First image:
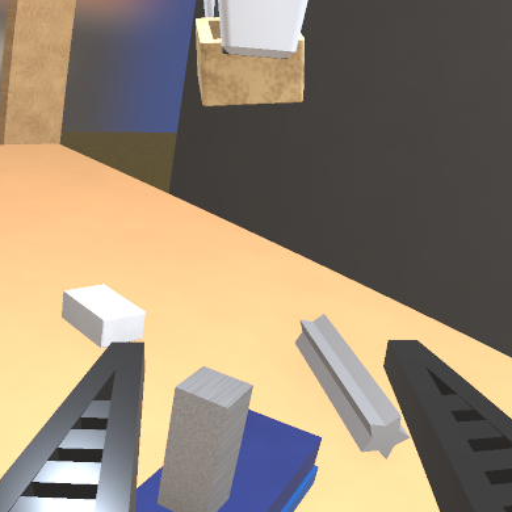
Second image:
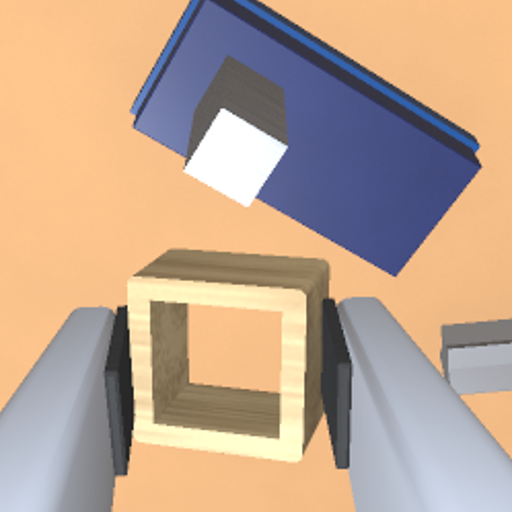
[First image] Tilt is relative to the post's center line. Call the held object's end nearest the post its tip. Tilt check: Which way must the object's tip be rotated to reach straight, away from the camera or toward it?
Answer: The tip must be rotated 16° toward the camera.
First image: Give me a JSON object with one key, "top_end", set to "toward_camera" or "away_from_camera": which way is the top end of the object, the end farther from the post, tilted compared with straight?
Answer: {"top_end": "toward_camera"}
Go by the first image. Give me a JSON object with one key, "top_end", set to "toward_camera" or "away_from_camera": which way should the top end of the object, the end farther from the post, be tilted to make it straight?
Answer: {"top_end": "away_from_camera"}
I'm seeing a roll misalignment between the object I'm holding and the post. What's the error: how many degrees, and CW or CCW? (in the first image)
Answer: 33° CCW
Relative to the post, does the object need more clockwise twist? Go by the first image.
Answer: Yes.
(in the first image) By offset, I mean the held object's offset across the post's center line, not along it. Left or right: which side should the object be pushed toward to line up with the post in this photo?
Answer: right
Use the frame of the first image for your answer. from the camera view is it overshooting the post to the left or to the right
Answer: to the left
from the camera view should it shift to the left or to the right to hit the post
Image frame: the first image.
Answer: to the right
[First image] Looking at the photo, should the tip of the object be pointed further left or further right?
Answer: It should be pointed further left.
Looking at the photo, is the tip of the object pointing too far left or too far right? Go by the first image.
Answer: It's pointing too far right.
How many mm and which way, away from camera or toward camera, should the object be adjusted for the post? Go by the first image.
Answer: 3 mm toward the camera.
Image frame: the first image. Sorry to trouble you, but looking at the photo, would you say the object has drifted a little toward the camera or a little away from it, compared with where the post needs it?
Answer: away
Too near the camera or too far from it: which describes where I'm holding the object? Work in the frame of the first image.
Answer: Too far from it.
